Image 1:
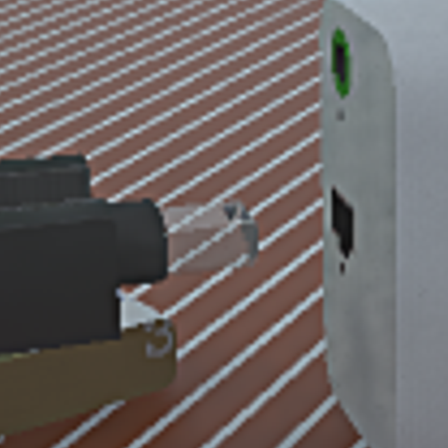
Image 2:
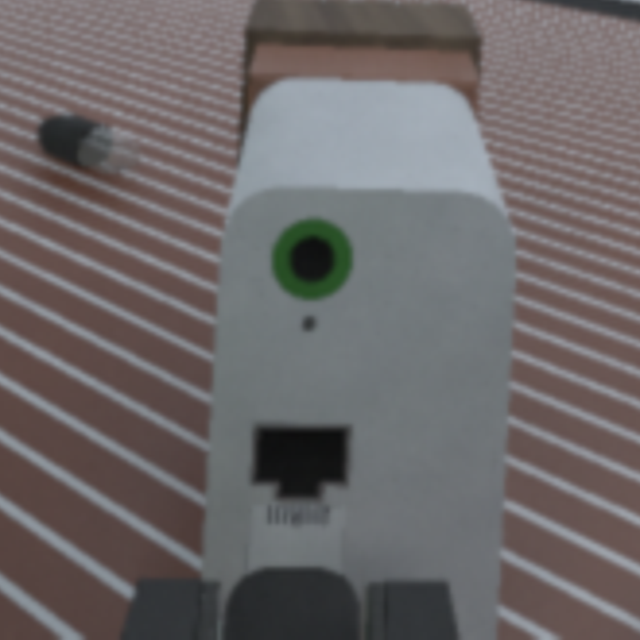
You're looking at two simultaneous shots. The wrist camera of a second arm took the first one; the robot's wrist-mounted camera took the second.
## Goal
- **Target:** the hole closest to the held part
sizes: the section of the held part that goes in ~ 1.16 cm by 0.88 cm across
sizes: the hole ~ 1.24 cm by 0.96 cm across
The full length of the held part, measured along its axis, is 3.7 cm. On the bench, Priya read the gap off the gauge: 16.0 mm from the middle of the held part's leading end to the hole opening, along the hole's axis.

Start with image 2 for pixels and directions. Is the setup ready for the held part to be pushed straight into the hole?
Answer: Yes. It's lined up and straight, so push it straight in.
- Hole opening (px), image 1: (342, 219)
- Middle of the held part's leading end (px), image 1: (249, 230)
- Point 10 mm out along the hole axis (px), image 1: (284, 226)
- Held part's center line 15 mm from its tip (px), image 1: (159, 239)
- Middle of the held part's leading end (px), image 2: (297, 530)
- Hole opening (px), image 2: (301, 454)
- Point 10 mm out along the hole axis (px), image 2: (298, 500)
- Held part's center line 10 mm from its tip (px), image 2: (294, 586)
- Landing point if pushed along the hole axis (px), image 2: (301, 454)
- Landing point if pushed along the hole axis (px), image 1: (342, 219)

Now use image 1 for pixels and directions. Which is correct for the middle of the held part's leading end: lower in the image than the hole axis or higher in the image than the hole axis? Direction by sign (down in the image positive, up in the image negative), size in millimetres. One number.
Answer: 0.0
